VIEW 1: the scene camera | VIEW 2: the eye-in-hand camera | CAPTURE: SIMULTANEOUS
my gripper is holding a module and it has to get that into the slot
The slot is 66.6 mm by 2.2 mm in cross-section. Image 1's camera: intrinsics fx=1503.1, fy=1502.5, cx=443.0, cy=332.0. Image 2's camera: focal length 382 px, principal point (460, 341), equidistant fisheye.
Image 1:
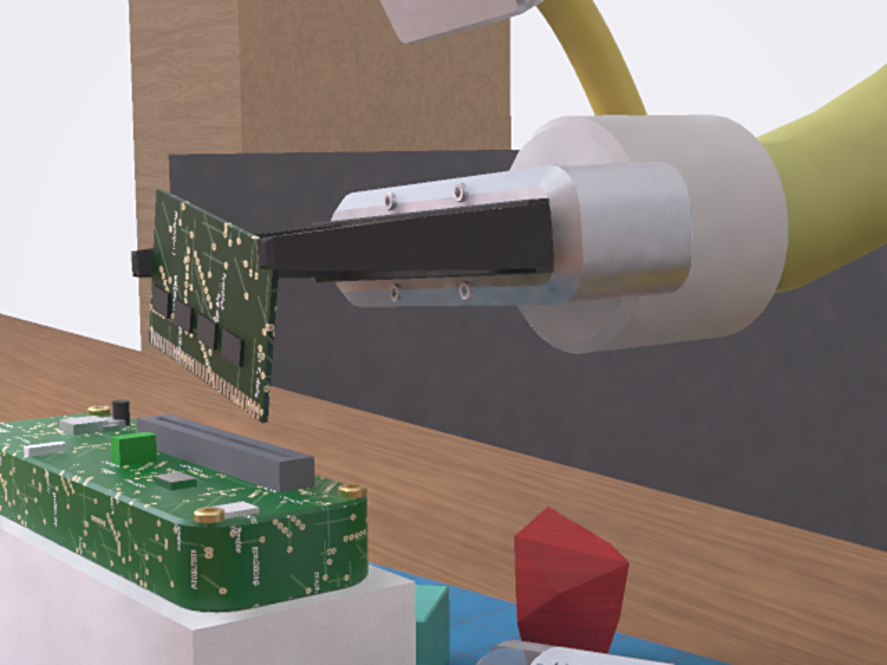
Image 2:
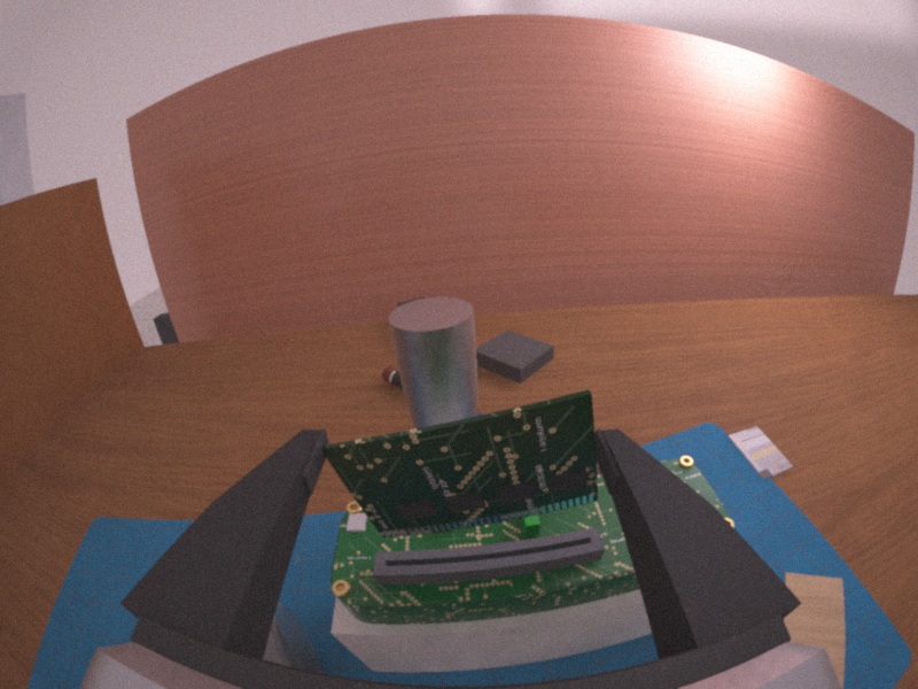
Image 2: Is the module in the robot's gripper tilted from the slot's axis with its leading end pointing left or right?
right
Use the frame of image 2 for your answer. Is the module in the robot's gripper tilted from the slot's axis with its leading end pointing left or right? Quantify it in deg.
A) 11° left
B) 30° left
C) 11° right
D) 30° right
C
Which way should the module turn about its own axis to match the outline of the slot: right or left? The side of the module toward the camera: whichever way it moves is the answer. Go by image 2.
right
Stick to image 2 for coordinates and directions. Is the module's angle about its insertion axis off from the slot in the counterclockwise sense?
No.
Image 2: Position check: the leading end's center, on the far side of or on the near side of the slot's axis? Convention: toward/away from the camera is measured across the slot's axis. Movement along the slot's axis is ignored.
far side
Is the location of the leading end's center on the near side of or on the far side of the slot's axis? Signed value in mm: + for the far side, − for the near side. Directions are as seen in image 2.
4
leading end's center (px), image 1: (204, 379)
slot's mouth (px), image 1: (219, 435)
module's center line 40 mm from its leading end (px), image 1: (213, 218)
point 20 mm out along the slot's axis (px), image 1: (216, 355)
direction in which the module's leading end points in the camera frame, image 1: [-0.10, 0.96, 0.26]
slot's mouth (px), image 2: (489, 556)
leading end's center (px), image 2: (486, 522)
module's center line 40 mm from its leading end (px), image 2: (447, 426)
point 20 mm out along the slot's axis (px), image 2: (486, 521)
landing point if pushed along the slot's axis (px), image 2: (488, 547)
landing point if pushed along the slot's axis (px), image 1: (205, 437)
